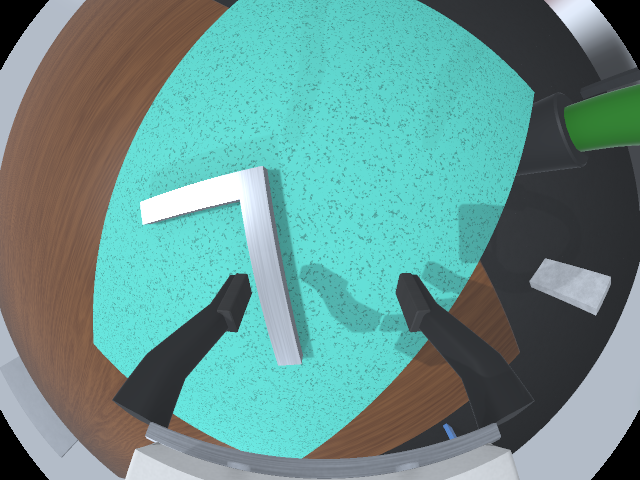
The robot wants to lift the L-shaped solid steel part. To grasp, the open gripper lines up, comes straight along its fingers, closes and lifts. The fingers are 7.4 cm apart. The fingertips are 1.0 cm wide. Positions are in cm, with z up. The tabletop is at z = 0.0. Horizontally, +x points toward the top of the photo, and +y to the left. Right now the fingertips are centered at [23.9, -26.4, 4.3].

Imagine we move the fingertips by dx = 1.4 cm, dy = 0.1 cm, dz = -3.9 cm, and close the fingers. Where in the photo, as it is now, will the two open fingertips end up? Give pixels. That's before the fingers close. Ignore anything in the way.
[265, 245] and [377, 245]

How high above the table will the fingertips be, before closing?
0.5 cm

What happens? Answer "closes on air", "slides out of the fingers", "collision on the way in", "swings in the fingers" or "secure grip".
collision on the way in

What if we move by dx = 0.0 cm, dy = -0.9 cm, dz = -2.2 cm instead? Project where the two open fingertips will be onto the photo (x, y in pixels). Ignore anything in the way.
[276, 273] and [400, 272]

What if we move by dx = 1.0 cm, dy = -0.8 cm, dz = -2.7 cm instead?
[275, 254] and [396, 253]

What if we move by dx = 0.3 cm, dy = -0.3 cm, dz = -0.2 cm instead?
[256, 278] and [402, 277]

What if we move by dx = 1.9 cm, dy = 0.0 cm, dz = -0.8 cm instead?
[253, 244] and [395, 244]

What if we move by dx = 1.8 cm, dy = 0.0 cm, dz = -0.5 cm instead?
[251, 248] and [396, 247]
